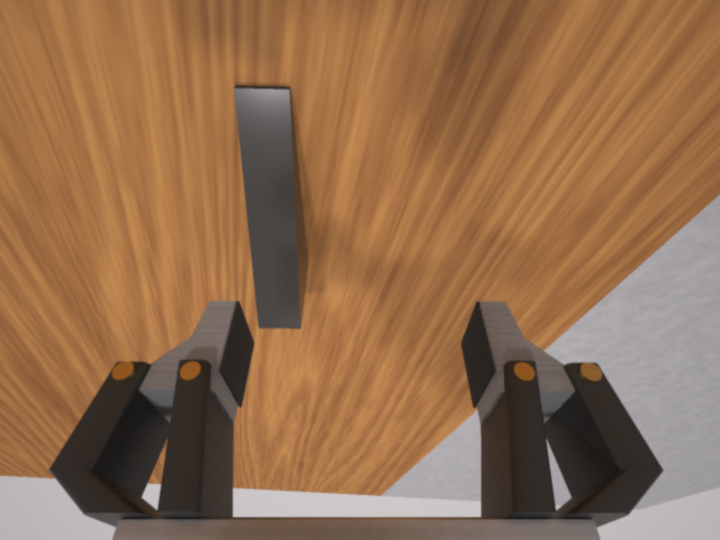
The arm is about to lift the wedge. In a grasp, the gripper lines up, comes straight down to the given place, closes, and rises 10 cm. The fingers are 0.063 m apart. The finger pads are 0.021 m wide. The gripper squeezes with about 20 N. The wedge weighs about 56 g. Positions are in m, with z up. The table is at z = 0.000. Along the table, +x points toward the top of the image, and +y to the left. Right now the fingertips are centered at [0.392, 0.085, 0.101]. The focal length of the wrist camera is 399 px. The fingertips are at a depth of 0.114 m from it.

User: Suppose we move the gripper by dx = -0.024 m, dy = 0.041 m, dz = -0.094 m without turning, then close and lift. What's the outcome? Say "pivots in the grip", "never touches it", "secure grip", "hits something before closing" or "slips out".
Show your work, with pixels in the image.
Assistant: Open fingertips: [209, 189] and [339, 190]
Their height above the table: 0.008 m
Way in: clear.
The fingers overlap it by 0.020 m from their tips.
Width at the pads: 0.022 m
Once gripped, the pads press on it head-on.
Weight: about 56 g
Center of mass: [278, 235], 0.022 m horizontally from the middle of where it's gripped
The pads can hold that.
Answer: secure grip

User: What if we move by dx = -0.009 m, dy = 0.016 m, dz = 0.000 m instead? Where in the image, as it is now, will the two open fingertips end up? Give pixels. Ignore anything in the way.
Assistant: [201, 339] and [409, 340]

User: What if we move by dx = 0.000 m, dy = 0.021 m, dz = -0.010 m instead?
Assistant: [184, 294] and [392, 295]

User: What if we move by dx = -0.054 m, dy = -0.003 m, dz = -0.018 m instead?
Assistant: [291, 360] and [442, 361]

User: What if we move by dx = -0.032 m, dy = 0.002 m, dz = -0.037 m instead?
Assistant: [275, 290] and [430, 291]
